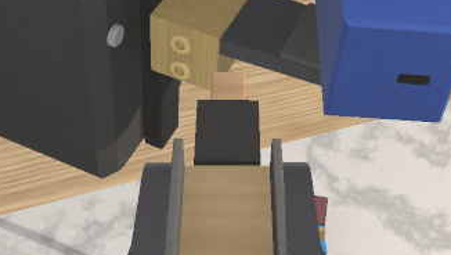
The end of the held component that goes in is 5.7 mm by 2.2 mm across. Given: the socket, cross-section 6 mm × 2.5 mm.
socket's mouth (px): x=413, y=79
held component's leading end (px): x=228, y=76
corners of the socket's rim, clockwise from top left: x=399, y=73, x=431, y=75, x=428, y=85, x=396, y=83
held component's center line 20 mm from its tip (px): x=227, y=169
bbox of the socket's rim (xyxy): [396, 73, 431, 85]
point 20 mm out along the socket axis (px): x=432, y=168
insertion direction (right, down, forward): [0.01, -0.64, 0.77]
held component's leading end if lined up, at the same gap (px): x=416, y=92
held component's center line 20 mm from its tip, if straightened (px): x=221, y=168
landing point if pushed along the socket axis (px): x=229, y=63
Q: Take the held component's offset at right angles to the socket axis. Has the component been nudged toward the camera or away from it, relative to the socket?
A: Toward it
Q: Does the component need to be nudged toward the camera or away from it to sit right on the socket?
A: Away from it
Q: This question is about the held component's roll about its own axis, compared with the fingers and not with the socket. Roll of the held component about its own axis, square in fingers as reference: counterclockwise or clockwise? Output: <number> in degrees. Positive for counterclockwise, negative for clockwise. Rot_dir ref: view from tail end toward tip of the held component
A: 0
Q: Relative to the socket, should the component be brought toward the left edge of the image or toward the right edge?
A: It should be brought toward the right edge.
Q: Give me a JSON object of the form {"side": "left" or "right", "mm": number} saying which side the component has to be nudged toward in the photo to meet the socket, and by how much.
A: {"side": "right", "mm": 33.0}
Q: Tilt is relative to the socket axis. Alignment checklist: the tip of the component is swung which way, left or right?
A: left
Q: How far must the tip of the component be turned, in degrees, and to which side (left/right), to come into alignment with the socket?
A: 2 degrees, right
